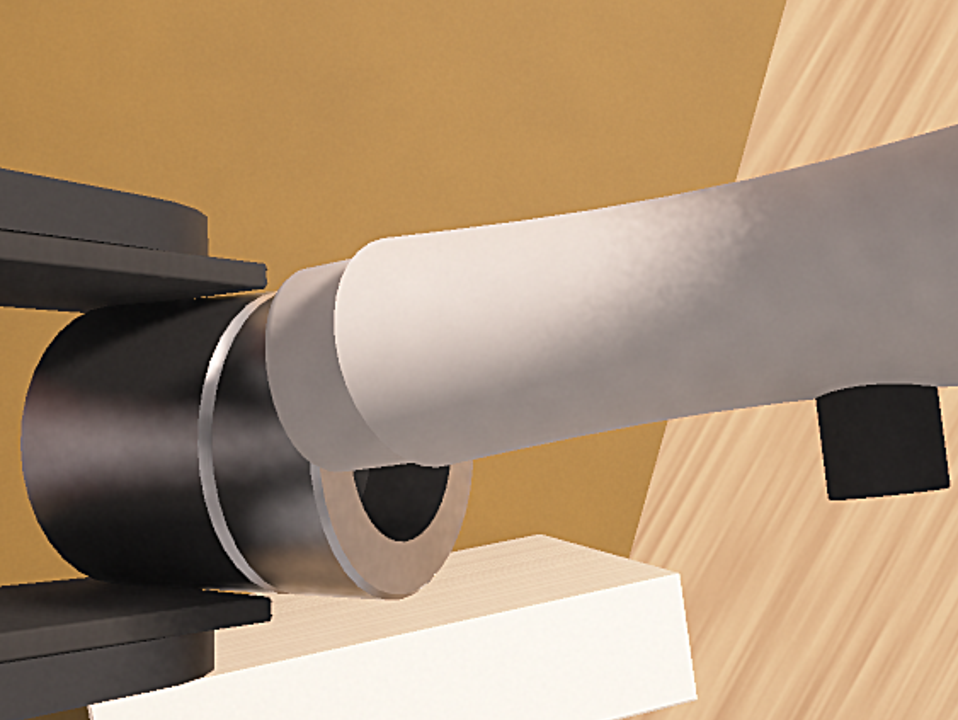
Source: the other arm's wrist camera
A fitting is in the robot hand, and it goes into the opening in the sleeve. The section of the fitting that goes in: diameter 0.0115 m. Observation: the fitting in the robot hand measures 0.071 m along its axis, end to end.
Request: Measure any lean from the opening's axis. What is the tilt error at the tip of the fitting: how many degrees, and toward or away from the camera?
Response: 5.0° toward the camera

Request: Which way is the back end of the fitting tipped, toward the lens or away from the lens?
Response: Away from the lens

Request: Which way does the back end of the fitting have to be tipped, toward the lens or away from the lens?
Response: Toward the lens

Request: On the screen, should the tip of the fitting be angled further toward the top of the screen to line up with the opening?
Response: Yes

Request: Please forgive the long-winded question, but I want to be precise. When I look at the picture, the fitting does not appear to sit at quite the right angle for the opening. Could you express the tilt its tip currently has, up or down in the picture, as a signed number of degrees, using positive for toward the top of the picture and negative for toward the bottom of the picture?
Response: -6.6°

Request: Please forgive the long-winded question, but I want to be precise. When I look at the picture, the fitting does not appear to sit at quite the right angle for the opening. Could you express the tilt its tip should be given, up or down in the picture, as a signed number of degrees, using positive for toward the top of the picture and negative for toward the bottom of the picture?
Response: +6.6°

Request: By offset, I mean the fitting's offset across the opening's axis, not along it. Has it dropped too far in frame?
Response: No

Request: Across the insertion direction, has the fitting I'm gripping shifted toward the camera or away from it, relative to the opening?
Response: It has shifted toward the camera.

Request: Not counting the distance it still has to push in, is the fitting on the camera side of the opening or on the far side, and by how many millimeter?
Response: On the camera side, 12.1 mm.
